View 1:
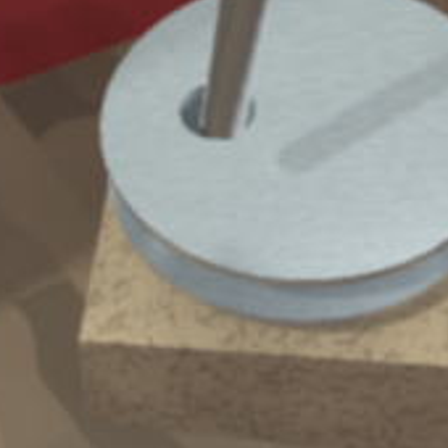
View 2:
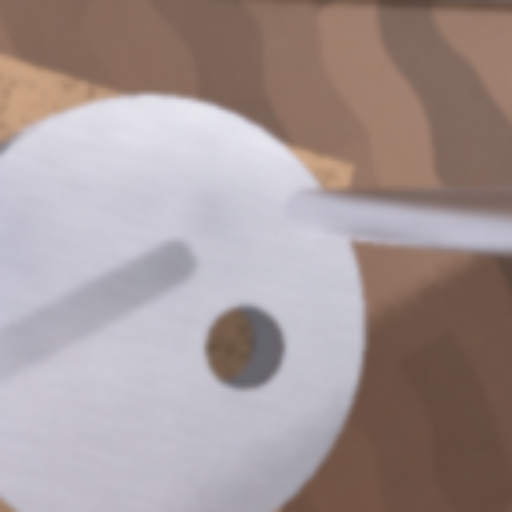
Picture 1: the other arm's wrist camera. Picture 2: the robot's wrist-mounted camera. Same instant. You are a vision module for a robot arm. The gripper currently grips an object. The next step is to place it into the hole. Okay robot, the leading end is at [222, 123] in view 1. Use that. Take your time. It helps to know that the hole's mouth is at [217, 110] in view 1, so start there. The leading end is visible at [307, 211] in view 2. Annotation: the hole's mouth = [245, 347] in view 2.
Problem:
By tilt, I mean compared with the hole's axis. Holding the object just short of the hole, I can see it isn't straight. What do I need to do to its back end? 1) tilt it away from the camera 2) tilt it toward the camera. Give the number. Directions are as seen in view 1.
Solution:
2
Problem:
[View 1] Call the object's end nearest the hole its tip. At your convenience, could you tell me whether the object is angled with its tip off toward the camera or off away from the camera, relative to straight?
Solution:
Toward
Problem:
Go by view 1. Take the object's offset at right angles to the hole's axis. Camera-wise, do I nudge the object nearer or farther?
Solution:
farther
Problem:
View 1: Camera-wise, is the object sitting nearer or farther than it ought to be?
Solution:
nearer
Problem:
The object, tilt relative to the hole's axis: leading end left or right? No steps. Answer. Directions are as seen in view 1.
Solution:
left
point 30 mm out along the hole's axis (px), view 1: [213, 17]
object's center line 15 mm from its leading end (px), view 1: [232, 69]
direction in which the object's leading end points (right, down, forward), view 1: [-0.06, 0.58, 0.81]
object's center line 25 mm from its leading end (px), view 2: [343, 213]
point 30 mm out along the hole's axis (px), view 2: [301, 360]
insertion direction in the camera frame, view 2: [-0.54, 0.12, 0.83]
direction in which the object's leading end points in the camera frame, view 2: [-0.40, 0.11, 0.91]
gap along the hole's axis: 27.5 mm
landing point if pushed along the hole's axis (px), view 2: [255, 212]
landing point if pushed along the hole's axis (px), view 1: [225, 204]
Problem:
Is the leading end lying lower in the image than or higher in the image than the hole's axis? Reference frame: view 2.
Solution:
higher
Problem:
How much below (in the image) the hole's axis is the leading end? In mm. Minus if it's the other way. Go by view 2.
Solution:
-30.3
